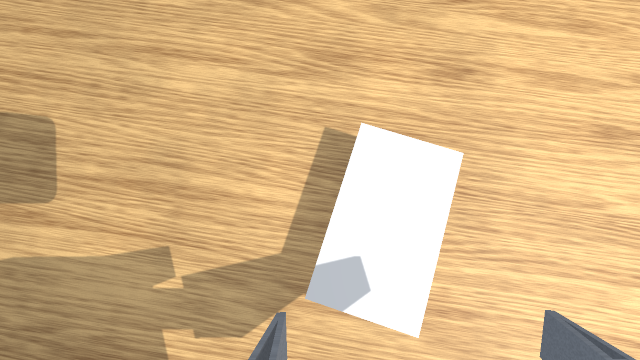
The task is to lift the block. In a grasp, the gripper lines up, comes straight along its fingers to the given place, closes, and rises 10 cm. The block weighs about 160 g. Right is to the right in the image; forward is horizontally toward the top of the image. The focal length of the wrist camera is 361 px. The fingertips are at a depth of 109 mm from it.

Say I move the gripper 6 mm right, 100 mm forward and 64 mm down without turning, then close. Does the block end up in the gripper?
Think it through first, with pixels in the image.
Open fingertips: [314, 116] and [457, 114]
Their height above the table: 39 mm
Way in: clear.
Between the pads: nothing. They close 5 mm short of it.
Answer: No.
